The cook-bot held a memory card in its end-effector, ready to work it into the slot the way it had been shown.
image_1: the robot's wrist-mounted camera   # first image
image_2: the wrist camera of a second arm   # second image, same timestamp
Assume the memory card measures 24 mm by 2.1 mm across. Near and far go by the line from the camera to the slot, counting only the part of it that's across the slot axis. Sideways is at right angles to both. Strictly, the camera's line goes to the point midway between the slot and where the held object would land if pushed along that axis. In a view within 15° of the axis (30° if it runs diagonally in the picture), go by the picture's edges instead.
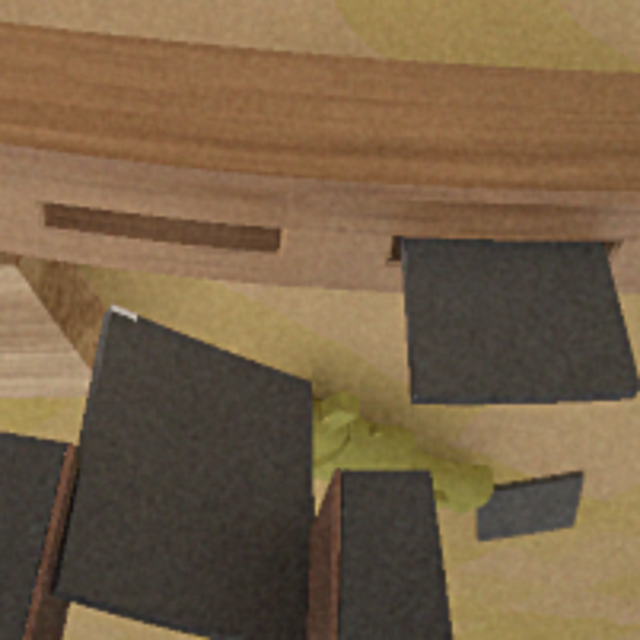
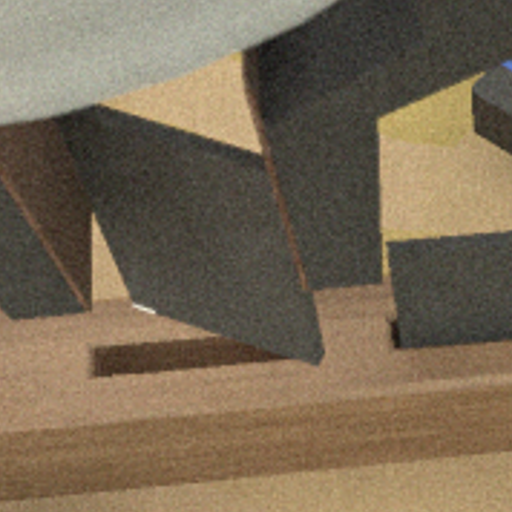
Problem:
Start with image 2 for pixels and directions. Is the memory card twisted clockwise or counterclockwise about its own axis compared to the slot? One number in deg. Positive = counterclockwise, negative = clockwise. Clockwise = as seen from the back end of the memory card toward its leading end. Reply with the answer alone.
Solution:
-26
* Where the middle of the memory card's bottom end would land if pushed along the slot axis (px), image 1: (220, 265)
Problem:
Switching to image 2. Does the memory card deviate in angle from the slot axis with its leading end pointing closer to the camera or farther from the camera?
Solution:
Closer
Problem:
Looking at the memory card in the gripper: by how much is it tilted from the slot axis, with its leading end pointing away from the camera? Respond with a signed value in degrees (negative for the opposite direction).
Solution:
-4
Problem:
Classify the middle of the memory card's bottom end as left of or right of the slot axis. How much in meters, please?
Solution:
0.0049 m right
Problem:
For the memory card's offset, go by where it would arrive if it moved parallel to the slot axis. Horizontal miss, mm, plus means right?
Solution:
4.9 mm
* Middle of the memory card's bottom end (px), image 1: (211, 349)
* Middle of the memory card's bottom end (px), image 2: (229, 331)
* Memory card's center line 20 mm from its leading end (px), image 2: (192, 217)
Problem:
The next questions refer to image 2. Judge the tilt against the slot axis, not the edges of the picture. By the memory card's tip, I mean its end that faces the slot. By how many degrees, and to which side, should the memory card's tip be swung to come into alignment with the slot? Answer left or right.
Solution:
3 degrees, right
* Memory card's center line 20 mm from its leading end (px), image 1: (197, 513)
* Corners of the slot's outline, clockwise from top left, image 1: (41, 204), (282, 231), (278, 257), (43, 230)
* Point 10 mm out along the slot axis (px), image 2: (174, 310)
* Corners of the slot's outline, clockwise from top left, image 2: (92, 345), (295, 327), (297, 356), (91, 375)
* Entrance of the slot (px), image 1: (160, 232)
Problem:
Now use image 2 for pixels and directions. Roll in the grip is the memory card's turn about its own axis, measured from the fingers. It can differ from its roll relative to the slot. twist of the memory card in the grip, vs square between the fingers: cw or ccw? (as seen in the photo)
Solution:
cw
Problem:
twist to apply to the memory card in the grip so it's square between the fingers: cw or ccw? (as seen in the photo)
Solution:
ccw
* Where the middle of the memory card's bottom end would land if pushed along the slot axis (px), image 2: (249, 377)
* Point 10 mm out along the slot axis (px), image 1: (147, 304)
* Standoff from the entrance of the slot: 0.0118 m
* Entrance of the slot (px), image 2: (194, 351)
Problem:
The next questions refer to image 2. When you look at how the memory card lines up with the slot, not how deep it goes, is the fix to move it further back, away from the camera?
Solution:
Yes
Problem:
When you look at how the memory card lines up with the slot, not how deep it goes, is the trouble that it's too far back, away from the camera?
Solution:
No
